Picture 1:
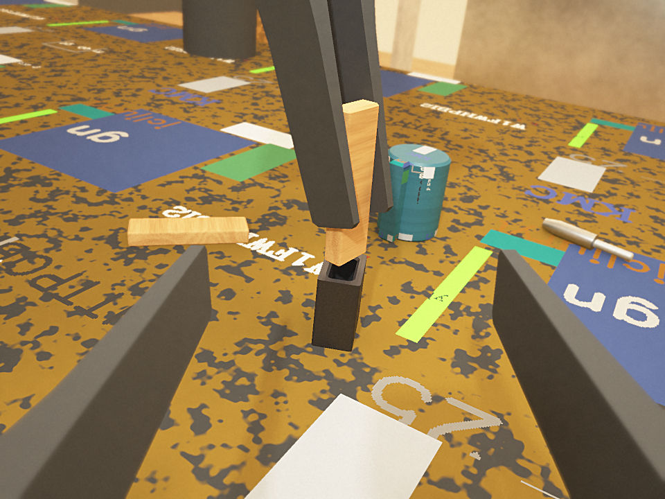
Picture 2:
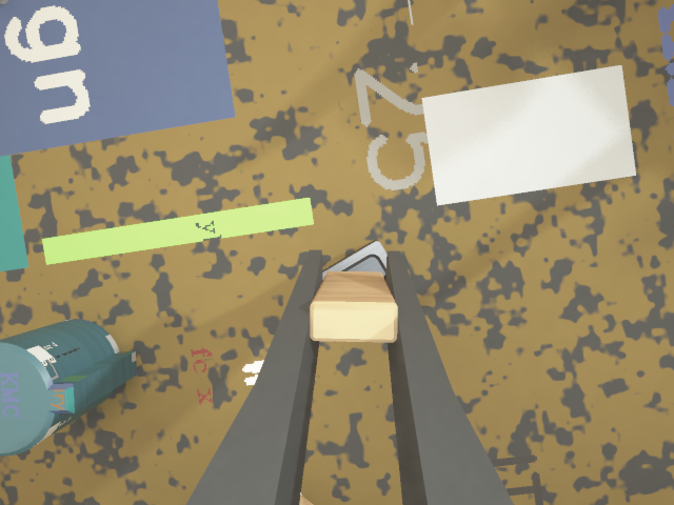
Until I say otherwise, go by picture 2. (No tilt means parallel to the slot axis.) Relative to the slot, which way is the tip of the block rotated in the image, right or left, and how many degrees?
Left, 1.8 degrees
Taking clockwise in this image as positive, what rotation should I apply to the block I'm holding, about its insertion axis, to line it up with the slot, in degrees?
-31.6°
